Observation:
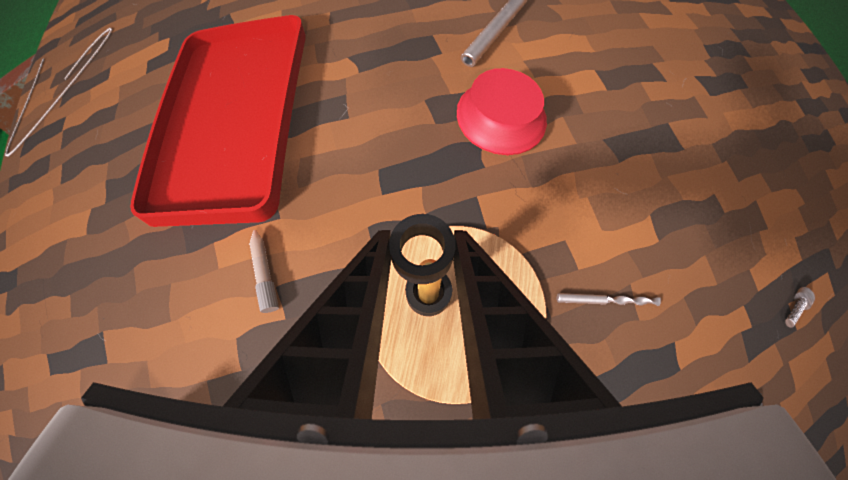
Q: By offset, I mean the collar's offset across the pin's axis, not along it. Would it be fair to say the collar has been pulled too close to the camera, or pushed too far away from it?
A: pushed
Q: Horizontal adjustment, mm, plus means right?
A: 3 mm
